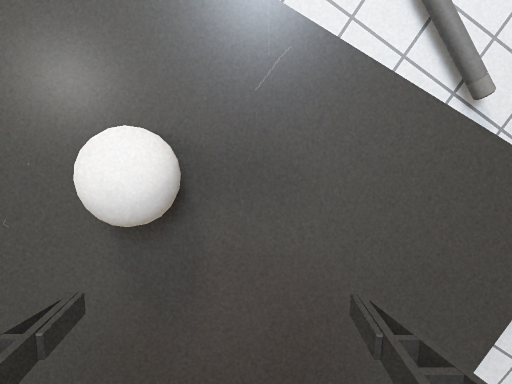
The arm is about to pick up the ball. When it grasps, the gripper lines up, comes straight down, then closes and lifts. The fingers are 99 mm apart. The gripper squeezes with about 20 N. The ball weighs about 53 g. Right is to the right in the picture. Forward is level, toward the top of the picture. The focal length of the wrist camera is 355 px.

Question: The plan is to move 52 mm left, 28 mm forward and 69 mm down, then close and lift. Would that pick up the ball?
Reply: Yes

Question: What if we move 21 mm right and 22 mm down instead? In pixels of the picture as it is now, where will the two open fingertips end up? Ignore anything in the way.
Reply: (158, 277) and (383, 278)

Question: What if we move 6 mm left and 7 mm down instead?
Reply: (77, 294) and (329, 295)

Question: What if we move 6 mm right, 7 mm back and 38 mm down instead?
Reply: (133, 278) and (338, 279)

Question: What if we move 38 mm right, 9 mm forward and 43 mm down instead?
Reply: (201, 242) and (401, 244)

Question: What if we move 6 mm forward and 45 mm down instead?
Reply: (125, 247) and (324, 249)

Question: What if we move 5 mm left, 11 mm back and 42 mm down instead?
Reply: (114, 282) and (314, 284)

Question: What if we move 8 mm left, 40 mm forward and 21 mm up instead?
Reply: (14, 210) and (350, 214)
